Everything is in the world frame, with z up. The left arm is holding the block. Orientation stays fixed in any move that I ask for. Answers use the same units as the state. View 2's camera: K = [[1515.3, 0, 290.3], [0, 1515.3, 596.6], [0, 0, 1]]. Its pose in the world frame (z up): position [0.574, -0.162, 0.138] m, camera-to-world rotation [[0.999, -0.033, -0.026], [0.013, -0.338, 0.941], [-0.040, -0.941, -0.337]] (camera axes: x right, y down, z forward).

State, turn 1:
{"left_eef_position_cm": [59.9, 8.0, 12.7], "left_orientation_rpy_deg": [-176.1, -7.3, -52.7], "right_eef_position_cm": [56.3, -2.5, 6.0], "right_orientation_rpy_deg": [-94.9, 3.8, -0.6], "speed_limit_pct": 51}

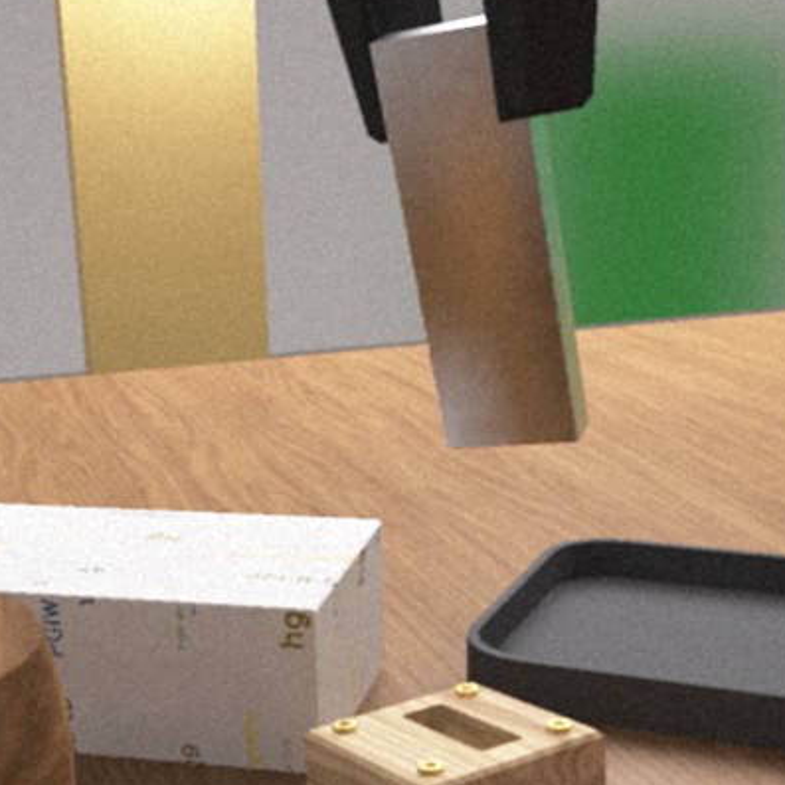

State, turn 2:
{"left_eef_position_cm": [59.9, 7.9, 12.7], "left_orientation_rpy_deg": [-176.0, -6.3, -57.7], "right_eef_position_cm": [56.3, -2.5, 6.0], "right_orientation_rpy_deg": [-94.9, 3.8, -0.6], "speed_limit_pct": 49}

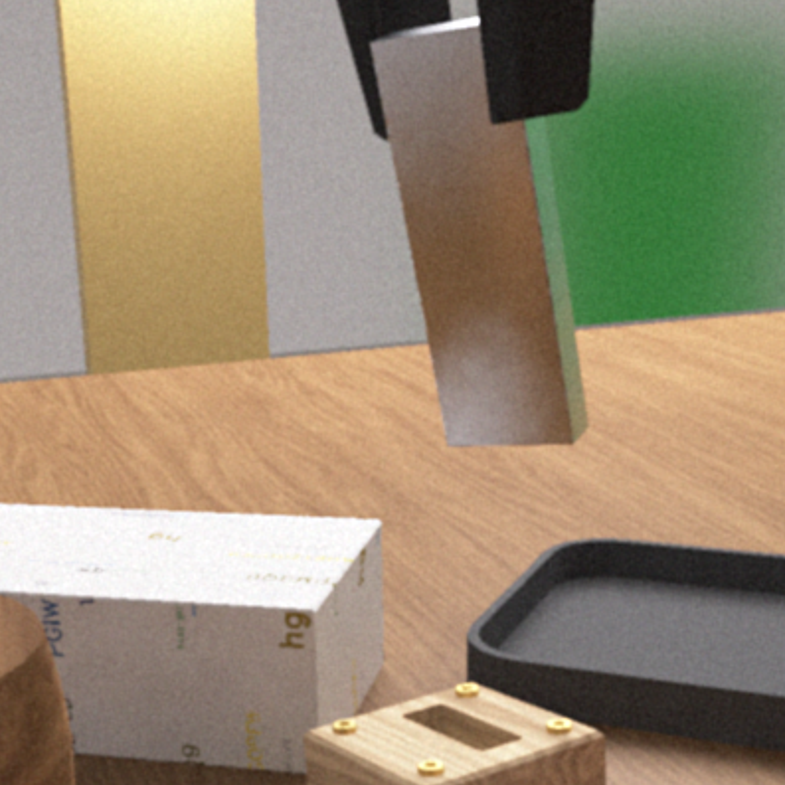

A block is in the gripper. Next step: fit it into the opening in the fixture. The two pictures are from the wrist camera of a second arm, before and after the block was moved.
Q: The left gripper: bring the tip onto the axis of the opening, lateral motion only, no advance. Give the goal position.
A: [58.7, 8.3, 12.6]
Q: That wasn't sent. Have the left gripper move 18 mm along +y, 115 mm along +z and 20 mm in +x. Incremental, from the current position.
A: [2.0, 1.8, 11.5]
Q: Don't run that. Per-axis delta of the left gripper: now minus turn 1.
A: [0.0, -0.1, 0.0]
